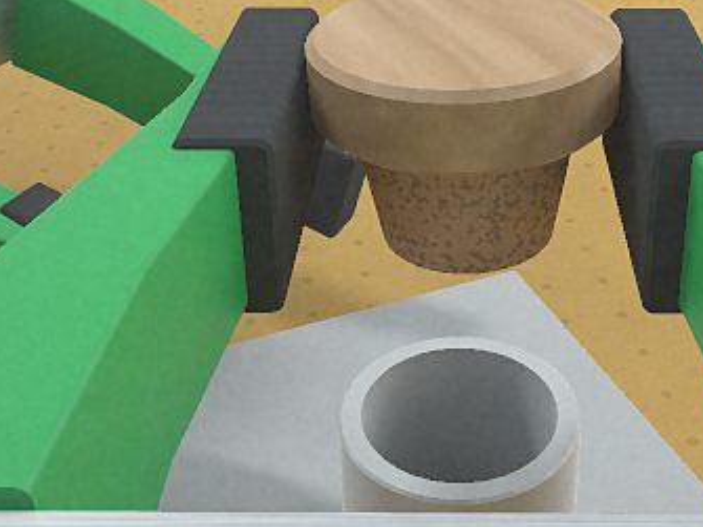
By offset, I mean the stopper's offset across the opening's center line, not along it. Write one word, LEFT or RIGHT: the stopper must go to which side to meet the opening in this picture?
LEFT
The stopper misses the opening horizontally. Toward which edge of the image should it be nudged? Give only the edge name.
left
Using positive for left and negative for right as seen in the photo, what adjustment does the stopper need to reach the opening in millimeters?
+1.0 mm
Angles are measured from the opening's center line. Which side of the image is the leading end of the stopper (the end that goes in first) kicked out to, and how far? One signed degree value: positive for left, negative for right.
-1.7°
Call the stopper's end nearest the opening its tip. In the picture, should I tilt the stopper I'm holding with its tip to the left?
Yes
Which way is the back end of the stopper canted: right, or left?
It's canted left.
